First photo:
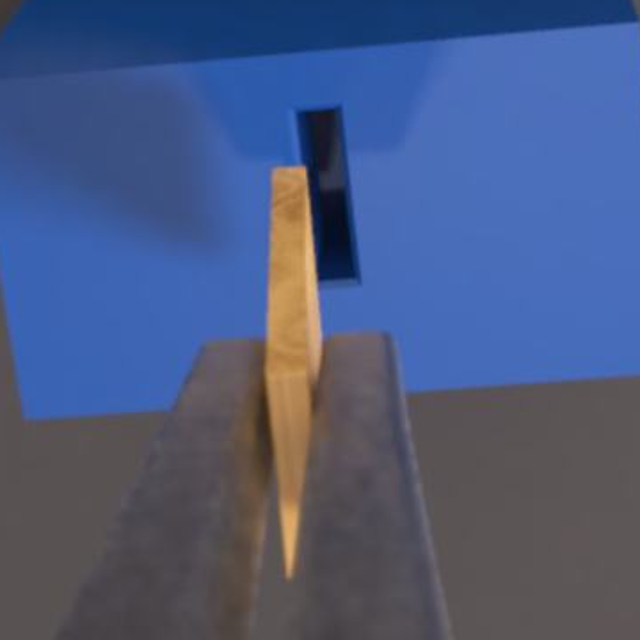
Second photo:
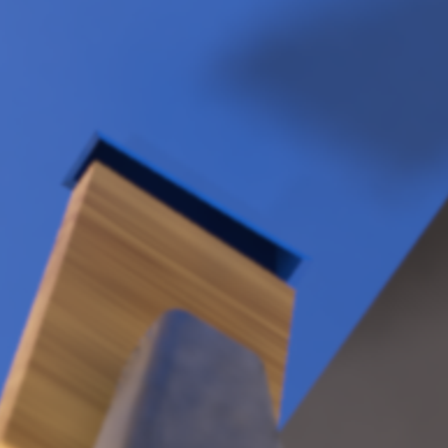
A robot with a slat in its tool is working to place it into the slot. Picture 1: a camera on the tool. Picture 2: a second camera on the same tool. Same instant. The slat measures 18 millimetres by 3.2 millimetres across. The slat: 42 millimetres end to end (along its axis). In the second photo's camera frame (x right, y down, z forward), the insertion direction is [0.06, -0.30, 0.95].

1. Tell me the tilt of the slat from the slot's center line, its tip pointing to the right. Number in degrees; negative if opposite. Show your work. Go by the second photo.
Tip at (184, 240)
10 mm back along its center line: (170, 300)
If it were straight, that would be at (178, 295)
The difference has a component of 6.9 px to the left
At about 14.07 px/mm, that's 6.9 / 14.07 = 0.5 mm
Its back end leans asin(0.5 / 10) = 3° that way, so its tip points to the right
=> 3

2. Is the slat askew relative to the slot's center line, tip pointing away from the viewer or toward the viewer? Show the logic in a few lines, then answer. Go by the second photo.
If it were straight, the slat would be seen about 23° from end-on
It's seen about 26° from end-on
Its back end leans 26 - 23 = 3° away from the viewer, so its tip points toward the viewer
=> Toward

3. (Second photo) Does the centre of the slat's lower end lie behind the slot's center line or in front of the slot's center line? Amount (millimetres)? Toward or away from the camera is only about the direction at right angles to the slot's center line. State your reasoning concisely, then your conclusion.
The second photo: tip at (184, 240), slot at (187, 222)
The first photo: tip at (297, 251), slot at (325, 198)
Let g be the gap along the axis, d the offset away from the second photo's camera, and s the offset to the right in the second photo
s ≈ -0.1 mm
In the second photo it looks 1.4 mm out along the axis: 0.39 g + 0.92 d = 1.4
In the first photo it looks 5.5 mm out along the axis: 0.38 g - 0.58 d - 0.72 s = 5.5
Solving: g = 10.1 mm, d = -2.8 mm
=> 2.8 mm in front
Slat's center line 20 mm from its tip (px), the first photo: (296, 346)
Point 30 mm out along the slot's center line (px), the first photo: (309, 327)
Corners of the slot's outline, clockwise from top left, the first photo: (294, 113), (336, 109), (355, 281), (315, 284)
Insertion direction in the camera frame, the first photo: [0.06, -0.30, 0.95]
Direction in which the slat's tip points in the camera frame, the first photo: [0.00, -0.32, 0.95]
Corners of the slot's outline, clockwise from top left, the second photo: (99, 139), (303, 262), (274, 303), (71, 182)
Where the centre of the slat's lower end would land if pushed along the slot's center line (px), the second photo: (190, 189)
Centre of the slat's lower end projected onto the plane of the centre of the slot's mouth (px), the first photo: (303, 211)
